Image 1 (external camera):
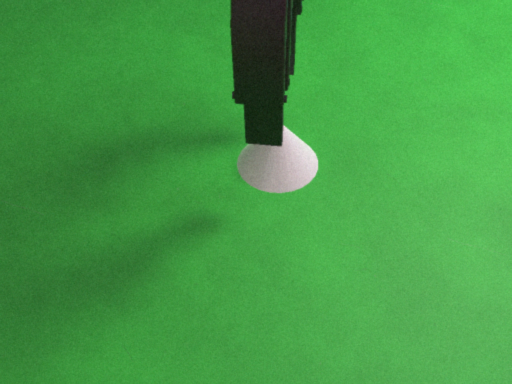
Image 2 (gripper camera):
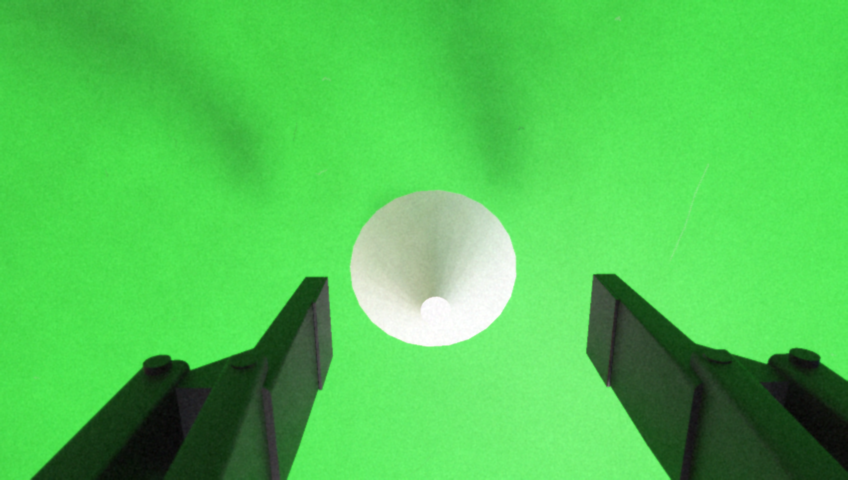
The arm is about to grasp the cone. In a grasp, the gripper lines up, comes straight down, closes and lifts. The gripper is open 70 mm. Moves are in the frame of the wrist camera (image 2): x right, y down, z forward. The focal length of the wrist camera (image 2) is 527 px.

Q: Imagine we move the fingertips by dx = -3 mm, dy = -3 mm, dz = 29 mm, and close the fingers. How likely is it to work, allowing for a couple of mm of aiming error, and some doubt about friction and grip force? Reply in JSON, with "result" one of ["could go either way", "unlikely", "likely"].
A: {"result": "could go either way"}
